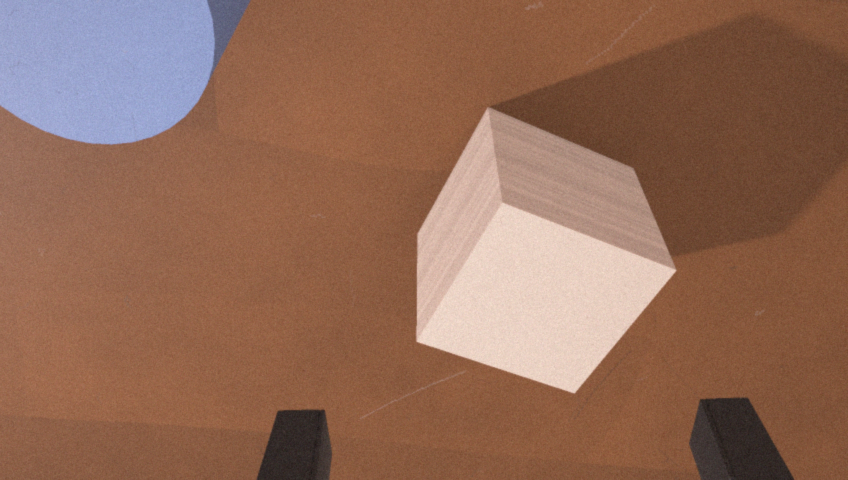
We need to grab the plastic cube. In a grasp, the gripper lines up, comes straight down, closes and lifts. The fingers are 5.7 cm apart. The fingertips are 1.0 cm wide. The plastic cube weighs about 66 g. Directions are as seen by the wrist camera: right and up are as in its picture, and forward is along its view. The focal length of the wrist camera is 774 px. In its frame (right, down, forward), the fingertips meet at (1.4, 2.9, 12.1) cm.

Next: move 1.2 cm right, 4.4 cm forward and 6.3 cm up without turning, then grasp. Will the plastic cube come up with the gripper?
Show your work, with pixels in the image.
Open fingertips: (408, 87) and (677, 77)
Their height above the table: 1.8 cm
Way in: clear.
Between the pads: nothing. They close 0.9 cm to the side of it.
Answer: No
